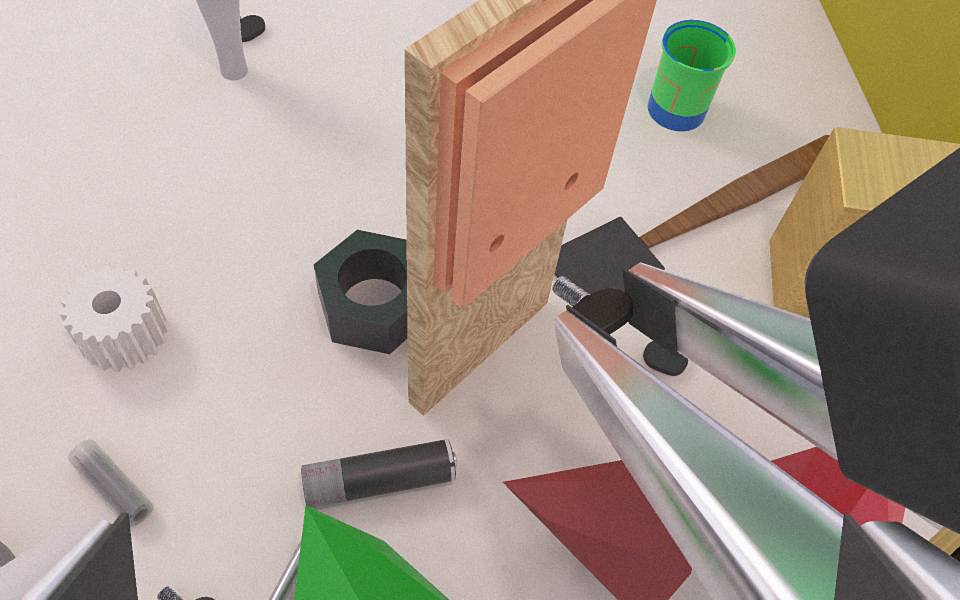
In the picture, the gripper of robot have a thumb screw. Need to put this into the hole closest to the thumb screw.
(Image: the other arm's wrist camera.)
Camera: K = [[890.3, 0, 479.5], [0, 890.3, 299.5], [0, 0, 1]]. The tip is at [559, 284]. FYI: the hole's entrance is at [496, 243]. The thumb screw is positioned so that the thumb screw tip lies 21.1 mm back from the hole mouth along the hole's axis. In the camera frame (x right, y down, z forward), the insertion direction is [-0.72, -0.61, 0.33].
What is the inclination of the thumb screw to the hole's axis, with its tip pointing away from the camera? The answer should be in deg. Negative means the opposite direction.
+24

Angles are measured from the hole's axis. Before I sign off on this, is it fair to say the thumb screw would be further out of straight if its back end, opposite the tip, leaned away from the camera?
No

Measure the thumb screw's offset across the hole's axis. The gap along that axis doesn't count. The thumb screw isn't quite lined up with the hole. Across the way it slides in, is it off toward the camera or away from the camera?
toward

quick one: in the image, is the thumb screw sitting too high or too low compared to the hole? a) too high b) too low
a

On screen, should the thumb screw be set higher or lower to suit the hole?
lower

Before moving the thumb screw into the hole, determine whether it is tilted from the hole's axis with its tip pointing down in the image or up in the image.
down

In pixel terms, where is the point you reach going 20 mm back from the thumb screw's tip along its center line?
[612, 322]

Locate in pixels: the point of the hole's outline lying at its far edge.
[499, 246]

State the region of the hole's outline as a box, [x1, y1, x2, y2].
[489, 234, 504, 252]

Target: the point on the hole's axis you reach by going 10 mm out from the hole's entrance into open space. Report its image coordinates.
[524, 266]

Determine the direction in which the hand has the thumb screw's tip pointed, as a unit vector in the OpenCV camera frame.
[-0.56, -0.46, 0.69]

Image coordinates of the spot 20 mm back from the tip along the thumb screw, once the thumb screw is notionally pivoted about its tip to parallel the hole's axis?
[620, 334]

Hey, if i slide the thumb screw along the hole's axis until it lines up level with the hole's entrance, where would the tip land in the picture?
[497, 235]
